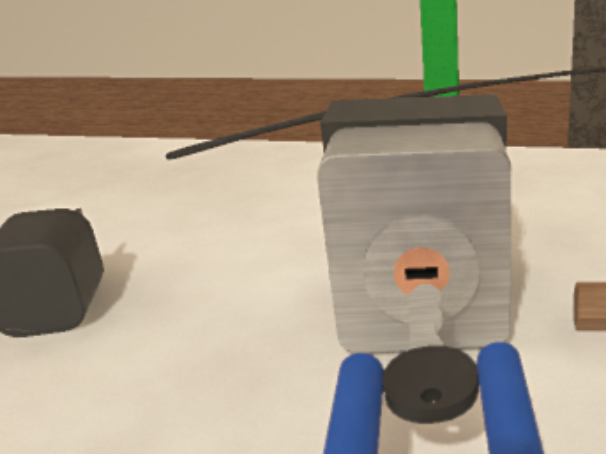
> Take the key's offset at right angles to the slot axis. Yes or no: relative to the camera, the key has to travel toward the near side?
No

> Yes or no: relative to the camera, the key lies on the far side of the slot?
No

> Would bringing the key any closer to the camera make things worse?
Yes

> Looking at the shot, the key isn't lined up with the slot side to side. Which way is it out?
Right

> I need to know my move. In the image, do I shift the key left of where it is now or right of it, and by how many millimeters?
Left of it, 1 mm

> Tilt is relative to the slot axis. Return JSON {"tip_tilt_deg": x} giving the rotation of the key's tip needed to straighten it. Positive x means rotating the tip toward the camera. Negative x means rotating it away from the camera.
{"tip_tilt_deg": -8.5}

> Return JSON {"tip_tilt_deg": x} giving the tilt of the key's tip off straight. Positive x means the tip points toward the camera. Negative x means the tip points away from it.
{"tip_tilt_deg": 8.5}
